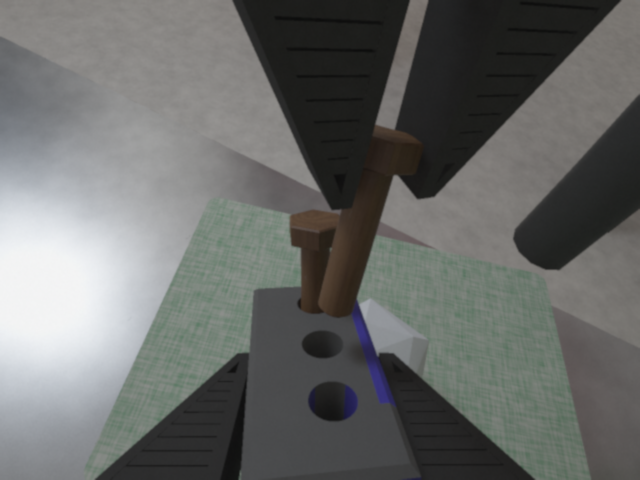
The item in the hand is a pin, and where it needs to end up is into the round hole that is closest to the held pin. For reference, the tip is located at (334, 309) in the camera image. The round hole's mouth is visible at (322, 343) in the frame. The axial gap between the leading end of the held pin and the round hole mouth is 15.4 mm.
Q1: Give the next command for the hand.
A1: Tilt the pin's tail end 11° left, pivoting on its tip. Shift the pin 0.33 cm left and 0.35 cm farther from the camera. Then slide it straight in.
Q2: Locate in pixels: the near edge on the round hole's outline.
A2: (321, 358)
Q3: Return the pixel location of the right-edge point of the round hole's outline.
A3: (343, 344)
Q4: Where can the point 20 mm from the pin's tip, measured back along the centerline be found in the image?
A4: (351, 247)
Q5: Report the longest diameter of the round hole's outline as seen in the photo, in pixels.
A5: 42
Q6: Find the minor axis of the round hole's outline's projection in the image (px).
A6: 28
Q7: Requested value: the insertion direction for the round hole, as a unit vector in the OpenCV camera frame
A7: [-0.01, 0.90, 0.43]
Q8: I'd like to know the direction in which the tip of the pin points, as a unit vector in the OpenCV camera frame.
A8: [-0.20, 0.87, 0.45]
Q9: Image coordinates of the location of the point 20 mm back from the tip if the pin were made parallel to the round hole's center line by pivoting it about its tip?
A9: (337, 245)
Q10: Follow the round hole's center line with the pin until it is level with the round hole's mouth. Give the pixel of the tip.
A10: (333, 352)
